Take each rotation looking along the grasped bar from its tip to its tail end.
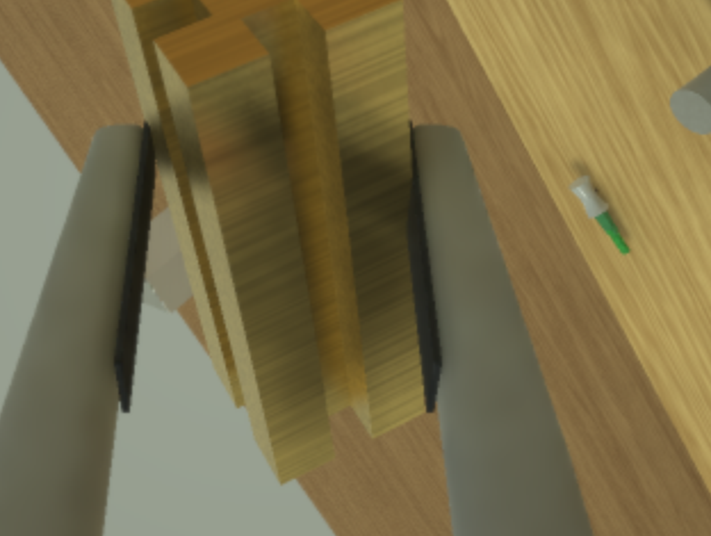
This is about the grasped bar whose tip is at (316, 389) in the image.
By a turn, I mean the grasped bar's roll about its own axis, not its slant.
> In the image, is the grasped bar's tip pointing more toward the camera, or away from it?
away
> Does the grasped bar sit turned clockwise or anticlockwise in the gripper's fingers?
clockwise
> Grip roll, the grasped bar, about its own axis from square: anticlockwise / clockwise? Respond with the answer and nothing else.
clockwise
